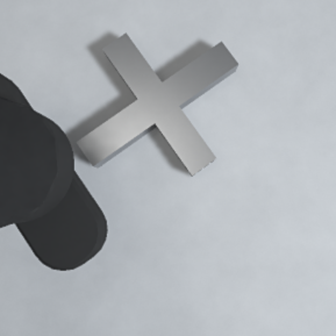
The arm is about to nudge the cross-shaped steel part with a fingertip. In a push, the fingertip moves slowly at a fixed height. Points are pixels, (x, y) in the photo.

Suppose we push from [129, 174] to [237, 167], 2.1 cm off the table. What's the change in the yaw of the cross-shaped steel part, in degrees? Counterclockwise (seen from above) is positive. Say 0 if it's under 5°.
18
